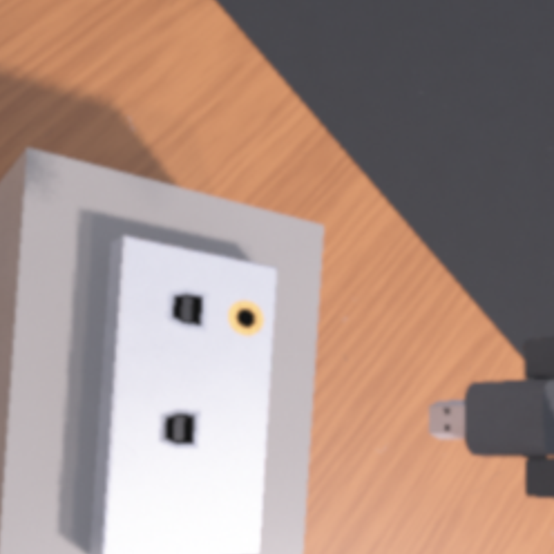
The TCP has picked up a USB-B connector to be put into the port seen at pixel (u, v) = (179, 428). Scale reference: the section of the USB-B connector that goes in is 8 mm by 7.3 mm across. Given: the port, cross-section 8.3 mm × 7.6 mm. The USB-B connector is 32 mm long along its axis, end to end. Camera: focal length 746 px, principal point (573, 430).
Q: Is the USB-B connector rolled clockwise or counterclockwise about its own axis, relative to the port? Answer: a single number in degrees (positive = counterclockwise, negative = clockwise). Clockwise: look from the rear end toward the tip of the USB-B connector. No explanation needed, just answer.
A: 4

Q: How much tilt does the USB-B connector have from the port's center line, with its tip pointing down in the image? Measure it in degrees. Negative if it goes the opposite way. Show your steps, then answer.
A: Tip at (441, 419)
20 mm back along its center line: (511, 418)
If it were straight, that would be at (501, 421)
The difference has a component of 3.9 px up in the image
At about 5.13 px/mm, that's 3.9 / 5.13 = 0.8 mm
Its rear end leans asin(0.8 / 20) = 2° that way, so its tip points down in the image
So: 2

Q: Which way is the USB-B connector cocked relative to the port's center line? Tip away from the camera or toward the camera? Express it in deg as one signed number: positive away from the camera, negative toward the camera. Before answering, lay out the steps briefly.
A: Tip at (441, 419)
20 mm back along its center line: (511, 418)
If it were straight, that would be at (501, 421)
The difference has a component of 10.5 px away from the camera
At about 3.96 px/mm, that's 10.5 / 3.96 = 2.7 mm
Its rear end leans asin(2.7 / 20) = 8° that way, so its tip points toward the camera
So: -8

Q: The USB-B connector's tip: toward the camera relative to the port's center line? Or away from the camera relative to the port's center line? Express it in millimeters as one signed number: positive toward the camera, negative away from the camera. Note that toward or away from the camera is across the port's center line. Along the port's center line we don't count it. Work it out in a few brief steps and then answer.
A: Tip at (441, 419), port at (179, 428)
Gap along the axis ≈ 84.2 mm
Pushed straight in, it lands at (273, 414)
Its miss has a component of 92.6 px away from the camera
Scale that way ≈ 3.69 px/mm
Offset = 92.6 / 3.69 = 25.1 mm
So: -25.1

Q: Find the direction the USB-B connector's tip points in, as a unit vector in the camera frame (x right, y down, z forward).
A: [-0.80, 0.00, 0.61]

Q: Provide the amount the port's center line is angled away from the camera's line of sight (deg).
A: 17

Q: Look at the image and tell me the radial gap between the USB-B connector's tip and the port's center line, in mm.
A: 25.7
